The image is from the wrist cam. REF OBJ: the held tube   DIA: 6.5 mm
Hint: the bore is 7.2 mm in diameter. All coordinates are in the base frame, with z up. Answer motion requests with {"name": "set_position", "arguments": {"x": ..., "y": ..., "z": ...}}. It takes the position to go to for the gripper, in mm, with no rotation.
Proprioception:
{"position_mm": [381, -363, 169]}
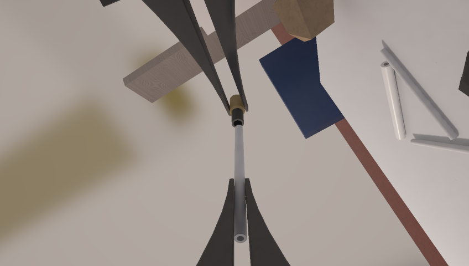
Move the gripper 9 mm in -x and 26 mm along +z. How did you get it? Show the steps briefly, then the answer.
Now at [381, -363, 169]
Move by [-9, 0, 26]
x: 381 - 9 = 372
y: -363 + 0 = -363
z: 169 + 26 = 195
Answer: {"name": "set_position", "arguments": {"x": 372, "y": -363, "z": 195}}
